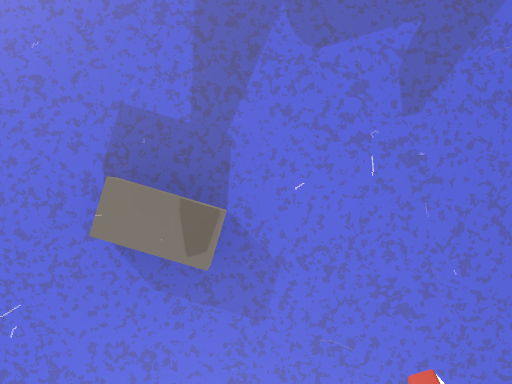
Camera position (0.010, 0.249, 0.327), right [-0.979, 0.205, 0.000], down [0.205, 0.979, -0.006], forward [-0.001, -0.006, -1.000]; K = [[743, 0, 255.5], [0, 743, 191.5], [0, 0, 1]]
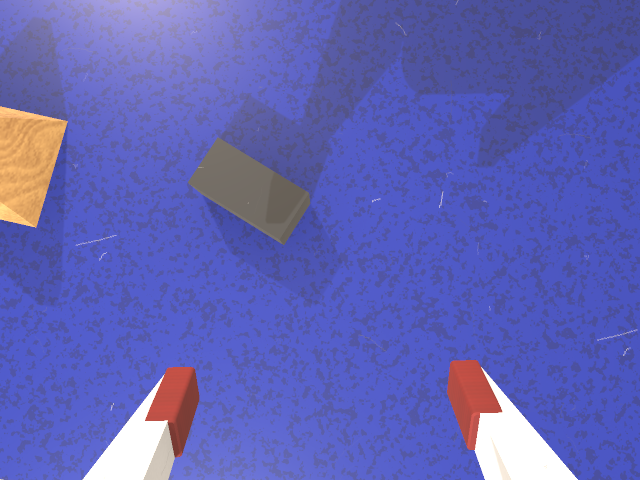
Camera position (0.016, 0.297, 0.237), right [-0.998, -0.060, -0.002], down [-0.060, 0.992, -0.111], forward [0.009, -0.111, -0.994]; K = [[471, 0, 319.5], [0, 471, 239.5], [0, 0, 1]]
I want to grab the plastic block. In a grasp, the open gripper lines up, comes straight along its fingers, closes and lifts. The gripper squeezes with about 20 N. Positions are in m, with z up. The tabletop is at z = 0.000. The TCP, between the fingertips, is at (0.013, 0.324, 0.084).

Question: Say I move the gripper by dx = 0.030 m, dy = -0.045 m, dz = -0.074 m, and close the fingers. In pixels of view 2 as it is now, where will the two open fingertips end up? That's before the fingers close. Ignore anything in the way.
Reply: (183, 254) and (346, 250)

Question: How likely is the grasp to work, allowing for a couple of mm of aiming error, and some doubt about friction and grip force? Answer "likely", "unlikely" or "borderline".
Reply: unlikely

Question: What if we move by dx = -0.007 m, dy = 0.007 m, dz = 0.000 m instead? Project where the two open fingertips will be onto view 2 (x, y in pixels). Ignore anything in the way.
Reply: (219, 407) and (470, 401)

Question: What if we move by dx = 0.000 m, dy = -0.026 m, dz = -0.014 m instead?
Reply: (215, 299) and (439, 294)
